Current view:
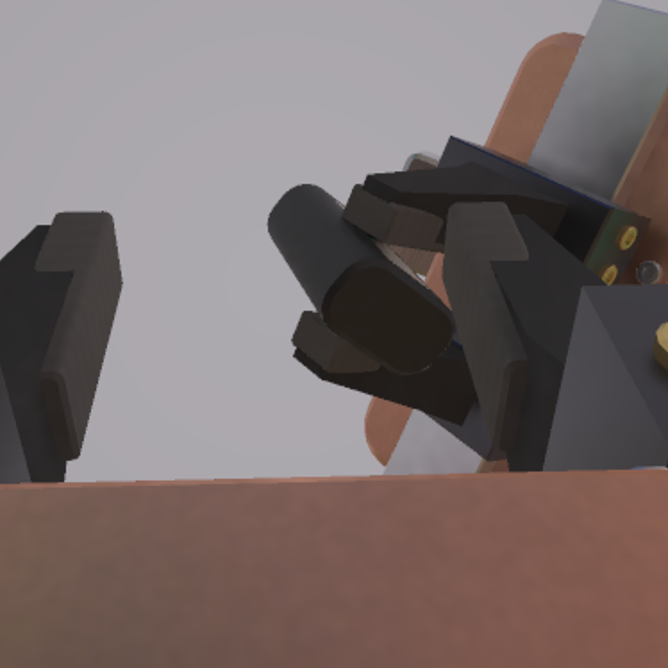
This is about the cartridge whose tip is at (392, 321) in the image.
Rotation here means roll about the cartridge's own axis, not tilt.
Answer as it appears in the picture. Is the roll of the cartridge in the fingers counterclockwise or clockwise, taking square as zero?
Clockwise
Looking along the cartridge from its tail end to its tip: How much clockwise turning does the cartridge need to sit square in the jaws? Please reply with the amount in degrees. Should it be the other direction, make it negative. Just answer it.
18.3
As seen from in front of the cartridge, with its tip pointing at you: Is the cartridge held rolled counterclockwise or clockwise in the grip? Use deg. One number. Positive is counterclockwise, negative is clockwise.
-18.3
